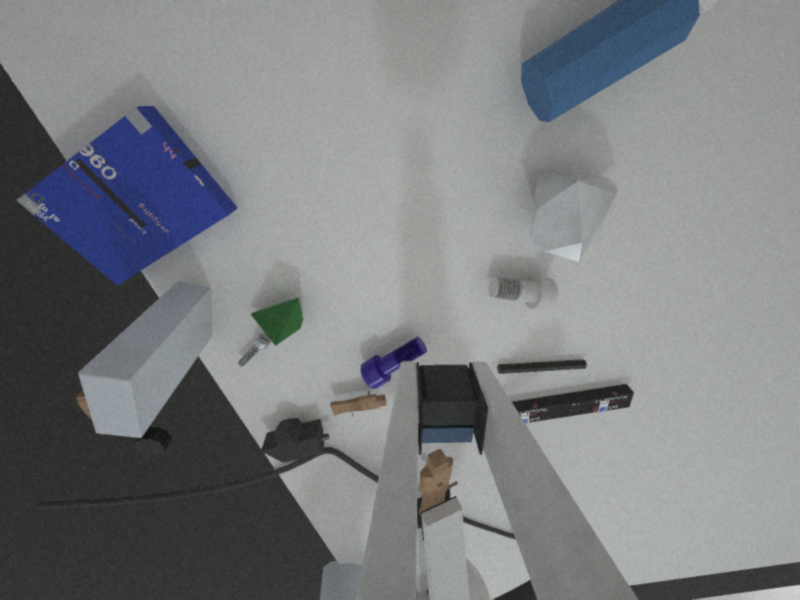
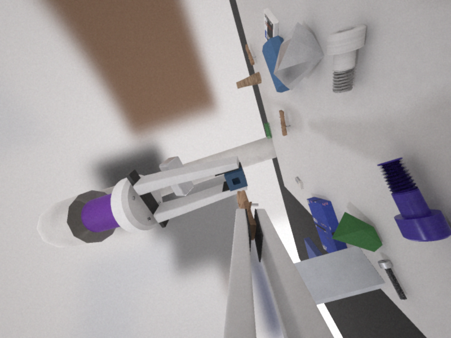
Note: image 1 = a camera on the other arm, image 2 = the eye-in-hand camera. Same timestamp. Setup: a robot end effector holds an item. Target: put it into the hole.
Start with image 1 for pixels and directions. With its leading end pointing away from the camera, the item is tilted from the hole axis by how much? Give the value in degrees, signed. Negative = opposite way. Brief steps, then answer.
Leading end at (438, 457)
30 mm back along its center line: (434, 491)
If it were straight, that would be at (434, 495)
The difference has a component of 3.5 px away from the camera
At about 1.92 px/mm, that's 3.5 / 1.92 = 1.8 mm
Its tail end leans asin(1.8 / 30) = 3° that way, so its leading end points towards the camera
Answer: -3
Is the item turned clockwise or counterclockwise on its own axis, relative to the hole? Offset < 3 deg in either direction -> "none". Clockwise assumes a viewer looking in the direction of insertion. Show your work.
Across its leading end, its midline runs from (431, 461) to (445, 454)
Matched to the hole, that would run from (429, 458) to (446, 457)
So it's rolled about 26° clockwise
Answer: clockwise
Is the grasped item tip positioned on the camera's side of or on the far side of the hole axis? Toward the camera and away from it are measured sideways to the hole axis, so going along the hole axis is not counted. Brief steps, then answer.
Image 1: leading end at (438, 457), hole at (442, 422)
Image 2: leading end at (240, 194), hole at (236, 181)
Let g be the gap along the axis, d the offset away from image 1's camera, and s the offset to the right in image 1
s ≈ -0.5 mm
In image 1 it looks 15.9 mm out along the axis: 0.66 g - 0.75 d = 15.9
In image 2 it looks 2.3 mm across the axis (right is positive): 0.92 d - 0.39 s = 2.3
Solving: g = 26.7 mm, d = 2.3 mm
Answer: far side
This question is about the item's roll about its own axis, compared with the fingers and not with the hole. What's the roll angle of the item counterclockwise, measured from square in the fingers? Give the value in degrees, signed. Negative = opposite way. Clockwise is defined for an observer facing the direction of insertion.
-6
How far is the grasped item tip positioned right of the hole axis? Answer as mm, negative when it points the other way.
-0.5
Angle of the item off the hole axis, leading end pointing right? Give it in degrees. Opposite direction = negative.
1
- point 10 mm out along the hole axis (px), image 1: (441, 437)
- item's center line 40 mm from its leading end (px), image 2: (249, 223)
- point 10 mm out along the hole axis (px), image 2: (237, 186)
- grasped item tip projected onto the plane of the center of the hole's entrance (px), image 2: (238, 180)
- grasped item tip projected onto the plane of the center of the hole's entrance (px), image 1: (441, 417)
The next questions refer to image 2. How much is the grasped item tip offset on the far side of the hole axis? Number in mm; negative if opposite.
-0.3
